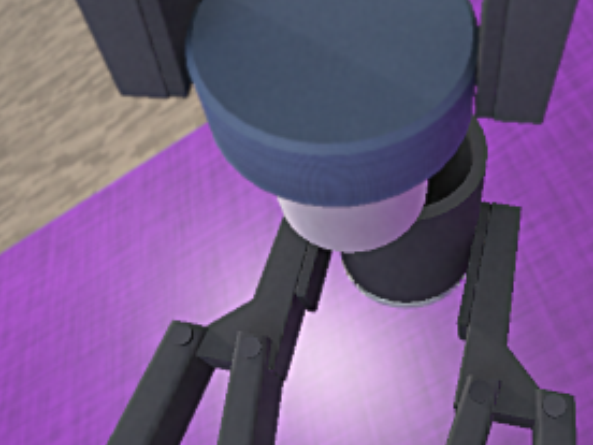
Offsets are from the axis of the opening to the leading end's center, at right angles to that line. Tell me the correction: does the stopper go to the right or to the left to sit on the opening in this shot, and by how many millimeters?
To the right, 10 millimeters

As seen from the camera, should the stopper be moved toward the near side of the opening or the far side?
far
